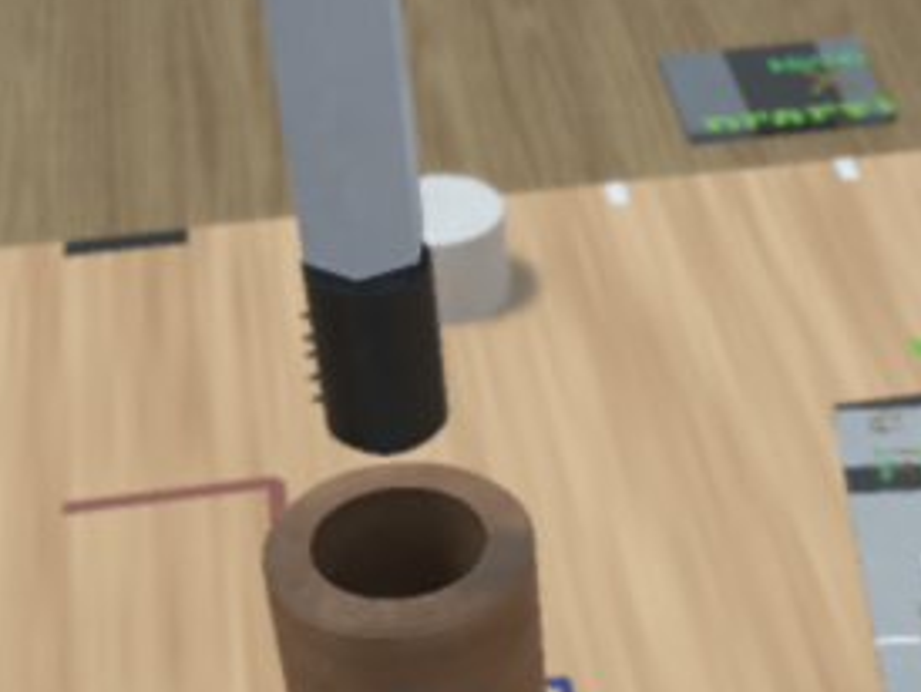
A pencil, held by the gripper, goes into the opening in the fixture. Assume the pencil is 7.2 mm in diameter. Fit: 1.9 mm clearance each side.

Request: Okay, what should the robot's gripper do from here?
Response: It's lined up and straight, so slide it straight in.
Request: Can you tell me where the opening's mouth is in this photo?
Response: [398, 541]
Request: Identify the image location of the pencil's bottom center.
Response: [389, 429]
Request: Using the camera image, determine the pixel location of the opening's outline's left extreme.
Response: [309, 552]
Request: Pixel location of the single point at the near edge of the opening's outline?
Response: [406, 599]
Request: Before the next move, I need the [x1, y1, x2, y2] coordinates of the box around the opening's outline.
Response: [309, 487, 486, 599]
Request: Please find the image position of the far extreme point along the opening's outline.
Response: [391, 487]
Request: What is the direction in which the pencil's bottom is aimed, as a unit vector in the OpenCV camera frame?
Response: [-0.01, 0.72, 0.70]
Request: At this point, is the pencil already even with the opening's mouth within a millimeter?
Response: No
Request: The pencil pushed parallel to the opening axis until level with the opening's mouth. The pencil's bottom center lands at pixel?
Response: [404, 548]
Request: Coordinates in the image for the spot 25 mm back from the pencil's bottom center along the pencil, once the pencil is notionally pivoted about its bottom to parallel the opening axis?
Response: [337, 36]
